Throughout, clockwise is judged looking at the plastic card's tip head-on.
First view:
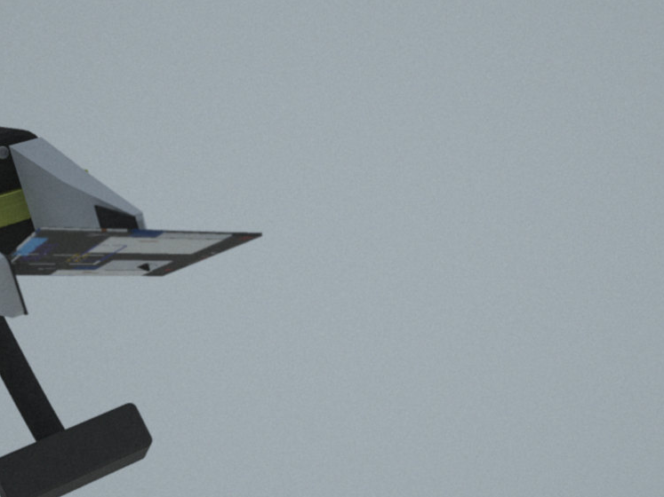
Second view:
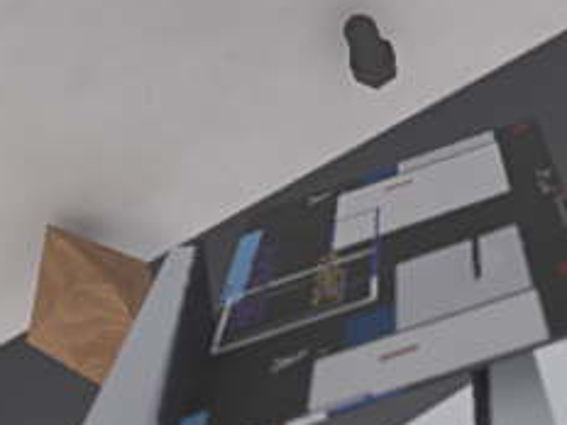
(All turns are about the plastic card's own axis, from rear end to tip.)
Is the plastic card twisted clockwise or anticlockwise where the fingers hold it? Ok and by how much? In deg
19.7° clockwise

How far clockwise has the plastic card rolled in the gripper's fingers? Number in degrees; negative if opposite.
+19.7
